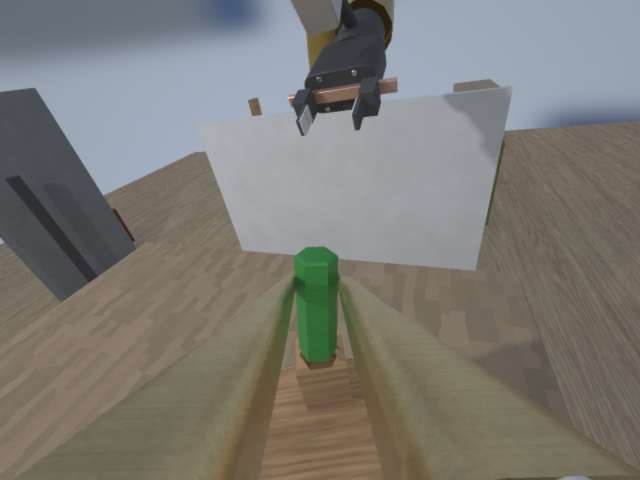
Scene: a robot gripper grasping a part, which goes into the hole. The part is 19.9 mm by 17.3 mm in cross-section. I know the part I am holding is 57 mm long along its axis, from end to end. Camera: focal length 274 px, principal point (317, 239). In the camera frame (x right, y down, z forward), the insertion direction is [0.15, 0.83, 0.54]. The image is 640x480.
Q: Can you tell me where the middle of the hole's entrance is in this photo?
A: (319, 351)
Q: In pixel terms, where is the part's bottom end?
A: (318, 349)
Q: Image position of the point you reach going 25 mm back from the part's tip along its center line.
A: (317, 311)
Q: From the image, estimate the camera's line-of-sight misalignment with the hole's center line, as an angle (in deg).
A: 35°
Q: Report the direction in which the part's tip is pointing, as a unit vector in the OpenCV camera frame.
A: [0.02, 0.91, 0.41]
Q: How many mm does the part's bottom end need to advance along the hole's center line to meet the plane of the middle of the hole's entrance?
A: 8.2 mm
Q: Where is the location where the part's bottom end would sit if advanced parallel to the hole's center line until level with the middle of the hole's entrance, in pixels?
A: (320, 358)
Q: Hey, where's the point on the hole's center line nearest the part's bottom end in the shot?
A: (317, 342)
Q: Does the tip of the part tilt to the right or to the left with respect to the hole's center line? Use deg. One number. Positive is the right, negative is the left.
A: -9
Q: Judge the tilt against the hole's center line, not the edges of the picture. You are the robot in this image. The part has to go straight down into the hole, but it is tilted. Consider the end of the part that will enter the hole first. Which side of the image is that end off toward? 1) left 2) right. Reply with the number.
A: 1
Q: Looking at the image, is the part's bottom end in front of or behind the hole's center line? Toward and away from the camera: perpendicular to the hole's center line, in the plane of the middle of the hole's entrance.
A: In front
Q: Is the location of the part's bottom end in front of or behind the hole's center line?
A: In front
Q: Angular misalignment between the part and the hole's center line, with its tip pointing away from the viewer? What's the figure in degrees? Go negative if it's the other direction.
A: -7
